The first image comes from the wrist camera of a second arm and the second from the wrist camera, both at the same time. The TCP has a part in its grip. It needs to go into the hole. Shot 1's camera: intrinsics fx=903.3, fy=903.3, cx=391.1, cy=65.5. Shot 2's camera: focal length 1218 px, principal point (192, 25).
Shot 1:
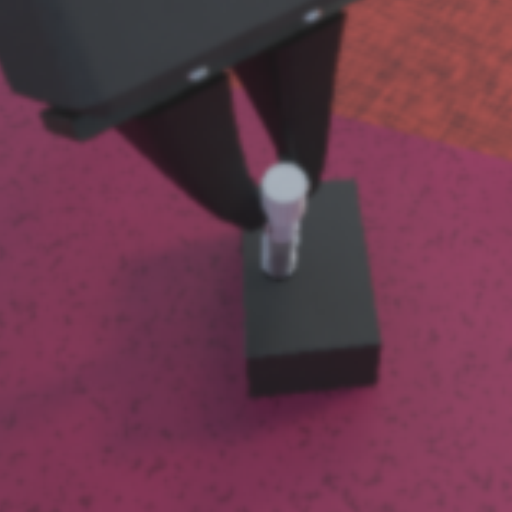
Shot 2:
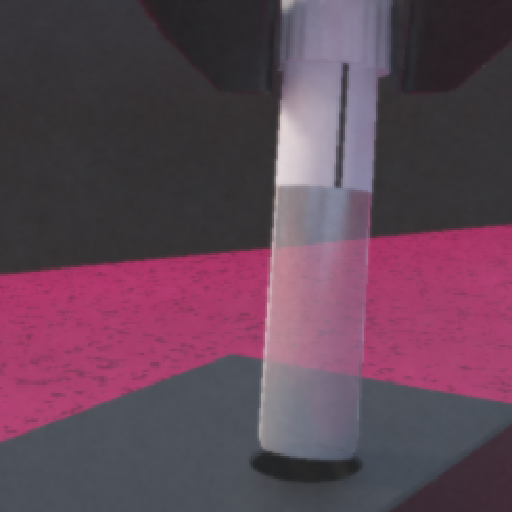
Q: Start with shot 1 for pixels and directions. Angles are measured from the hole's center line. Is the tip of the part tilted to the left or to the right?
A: The tip is tilted to the left.
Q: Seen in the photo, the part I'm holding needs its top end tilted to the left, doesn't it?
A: Yes
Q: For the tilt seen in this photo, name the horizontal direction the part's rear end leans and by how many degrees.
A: Right, 2.5°
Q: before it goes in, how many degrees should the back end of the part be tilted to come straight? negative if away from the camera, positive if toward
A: -11.2°
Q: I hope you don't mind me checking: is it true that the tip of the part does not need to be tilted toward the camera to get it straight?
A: No
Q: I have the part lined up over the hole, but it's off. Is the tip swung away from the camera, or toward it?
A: Away from the camera.
